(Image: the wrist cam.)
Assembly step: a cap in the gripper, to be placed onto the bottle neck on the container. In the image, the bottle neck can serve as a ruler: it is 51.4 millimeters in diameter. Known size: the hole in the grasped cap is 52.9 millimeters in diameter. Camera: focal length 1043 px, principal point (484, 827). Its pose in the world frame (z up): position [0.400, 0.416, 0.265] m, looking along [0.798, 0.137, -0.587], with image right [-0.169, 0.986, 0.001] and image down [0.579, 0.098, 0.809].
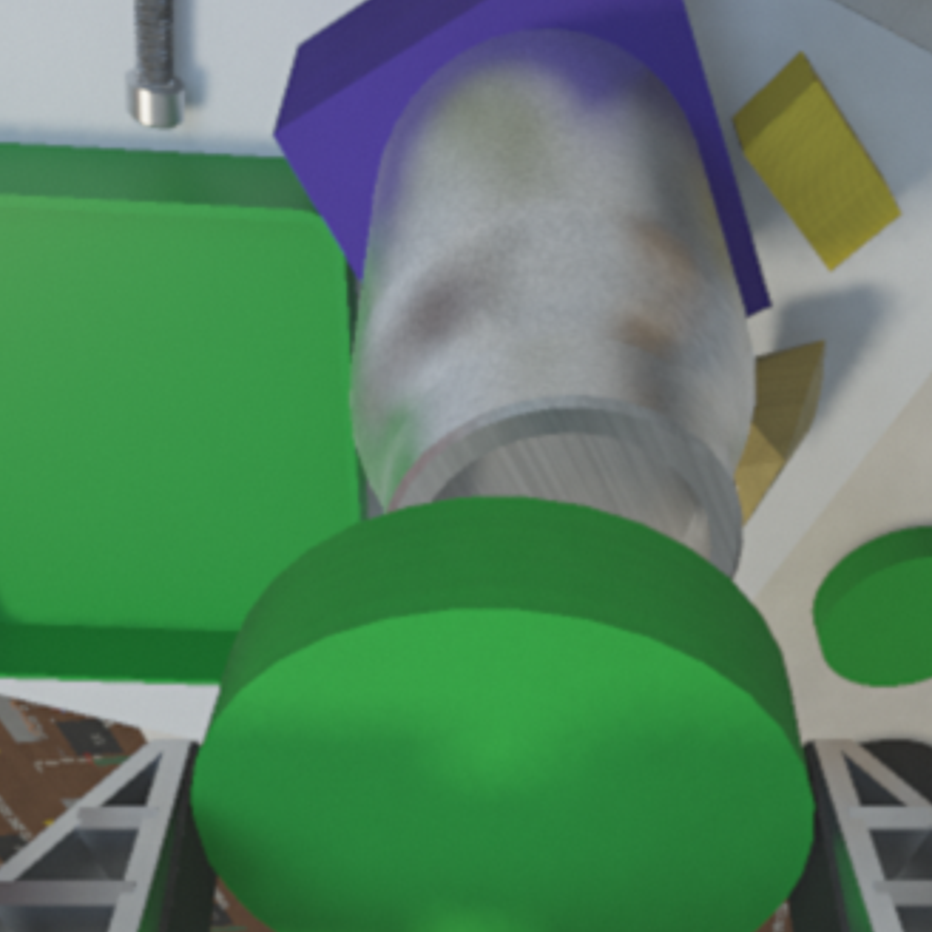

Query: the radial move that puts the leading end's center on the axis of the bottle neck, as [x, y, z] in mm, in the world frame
[14.9, 11.4, 0.0]
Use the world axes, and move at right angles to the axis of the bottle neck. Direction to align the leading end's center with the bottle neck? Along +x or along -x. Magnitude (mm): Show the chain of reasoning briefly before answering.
Move right ≈ 7.5 mm, along [-0.24, 0.97, 0.00]
Move to the far side ≈ 17.2 mm, along [0.97, 0.24, 0.00]
x: 7.5 × -0.24 + 17.2 × 0.97 = 14.9 mm
Answer: 14.9 mm +x
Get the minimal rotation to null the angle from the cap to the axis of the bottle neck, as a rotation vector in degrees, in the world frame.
[-4, 3, 0]
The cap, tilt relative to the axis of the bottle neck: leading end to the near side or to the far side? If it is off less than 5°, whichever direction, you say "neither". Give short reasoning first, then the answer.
If it were straight, the cap would be seen about 49° from end-on
It's seen about 46° from end-on
Its back end leans 49 - 46 = 3° to the near side, so its leading end points to the far side
Answer: neither
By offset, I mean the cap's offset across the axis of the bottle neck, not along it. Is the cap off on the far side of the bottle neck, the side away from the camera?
No
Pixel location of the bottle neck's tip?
(560, 565)
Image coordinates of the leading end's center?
(505, 737)
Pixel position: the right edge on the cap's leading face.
(788, 735)
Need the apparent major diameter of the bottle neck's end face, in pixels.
351
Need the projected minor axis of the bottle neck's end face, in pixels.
276
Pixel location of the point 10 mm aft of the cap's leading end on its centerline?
(501, 811)
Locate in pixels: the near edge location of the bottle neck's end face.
(558, 408)
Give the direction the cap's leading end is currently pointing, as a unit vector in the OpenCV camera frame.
[0.06, -0.77, 0.63]
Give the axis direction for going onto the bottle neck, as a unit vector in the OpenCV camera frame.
[0.00, -0.81, 0.59]
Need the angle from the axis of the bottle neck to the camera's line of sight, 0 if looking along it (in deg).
40
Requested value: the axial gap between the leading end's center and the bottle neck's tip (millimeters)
46.6
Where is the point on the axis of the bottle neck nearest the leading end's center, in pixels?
(578, 832)
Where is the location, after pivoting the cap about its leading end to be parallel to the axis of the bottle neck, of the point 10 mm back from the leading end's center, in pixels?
(507, 815)
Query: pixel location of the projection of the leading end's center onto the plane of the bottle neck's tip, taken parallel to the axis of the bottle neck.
(501, 463)
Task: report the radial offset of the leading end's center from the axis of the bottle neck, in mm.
18.8
